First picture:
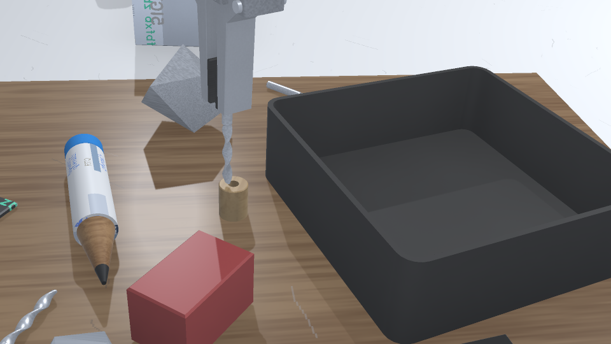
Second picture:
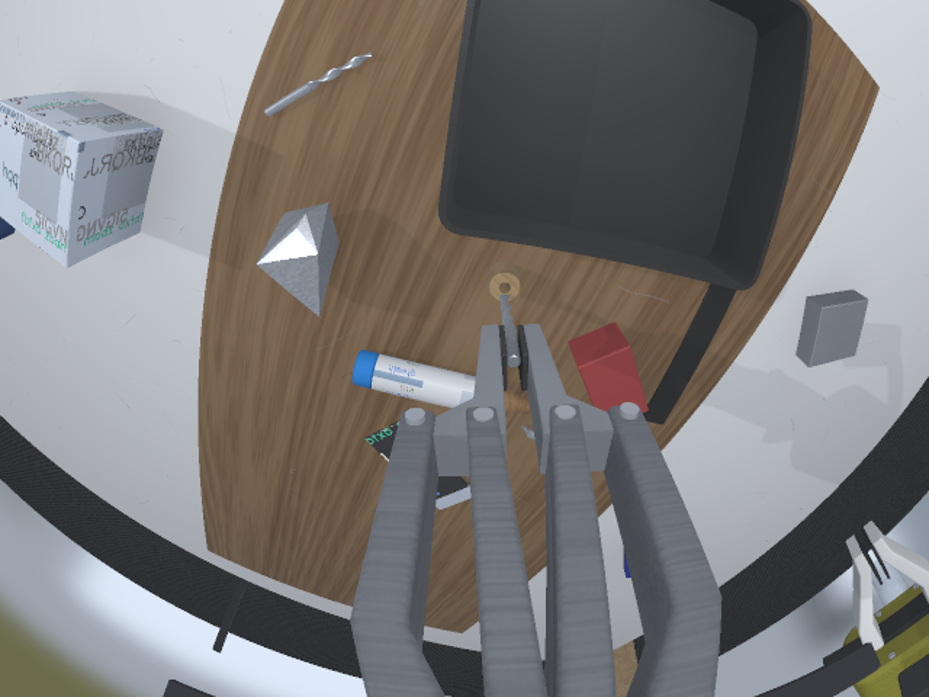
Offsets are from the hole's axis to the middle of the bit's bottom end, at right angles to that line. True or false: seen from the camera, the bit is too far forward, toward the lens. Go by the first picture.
True

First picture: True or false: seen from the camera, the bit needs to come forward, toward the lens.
False

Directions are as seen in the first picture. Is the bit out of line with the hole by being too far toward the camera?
Yes

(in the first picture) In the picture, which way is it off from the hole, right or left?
left

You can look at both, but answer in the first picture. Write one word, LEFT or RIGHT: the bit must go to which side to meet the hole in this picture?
RIGHT
